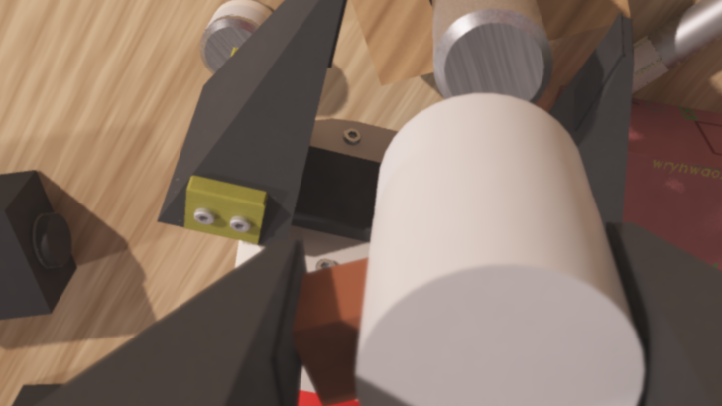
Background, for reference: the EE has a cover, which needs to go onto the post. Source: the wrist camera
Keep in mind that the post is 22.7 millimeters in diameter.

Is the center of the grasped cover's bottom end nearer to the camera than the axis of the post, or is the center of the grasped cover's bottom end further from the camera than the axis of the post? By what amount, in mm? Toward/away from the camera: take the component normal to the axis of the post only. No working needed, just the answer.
Further, 4.9 mm

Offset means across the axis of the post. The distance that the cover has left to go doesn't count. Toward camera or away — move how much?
4.9 mm toward the camera.

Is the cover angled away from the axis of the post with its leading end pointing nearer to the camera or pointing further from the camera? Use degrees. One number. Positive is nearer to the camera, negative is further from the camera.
-1

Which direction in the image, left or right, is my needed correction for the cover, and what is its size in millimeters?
Right, 4.8 mm

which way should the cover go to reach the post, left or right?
right

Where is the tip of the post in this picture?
x=494, y=70

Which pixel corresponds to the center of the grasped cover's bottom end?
x=481, y=188

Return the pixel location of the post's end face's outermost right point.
x=543, y=63

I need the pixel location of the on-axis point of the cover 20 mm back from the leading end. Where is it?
x=488, y=258

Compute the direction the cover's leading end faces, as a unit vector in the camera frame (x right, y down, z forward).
[-0.03, -0.50, 0.86]

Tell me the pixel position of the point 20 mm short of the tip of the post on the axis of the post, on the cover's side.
x=501, y=116

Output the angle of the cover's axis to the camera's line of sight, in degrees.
29°

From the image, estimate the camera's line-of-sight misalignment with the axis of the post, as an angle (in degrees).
23°

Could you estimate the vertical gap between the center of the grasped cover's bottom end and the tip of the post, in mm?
34.3 mm

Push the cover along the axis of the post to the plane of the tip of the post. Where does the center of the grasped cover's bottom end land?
x=472, y=97

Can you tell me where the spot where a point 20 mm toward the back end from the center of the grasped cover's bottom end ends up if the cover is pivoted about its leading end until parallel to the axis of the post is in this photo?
x=489, y=260

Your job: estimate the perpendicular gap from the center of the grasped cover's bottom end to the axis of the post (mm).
6.8 mm
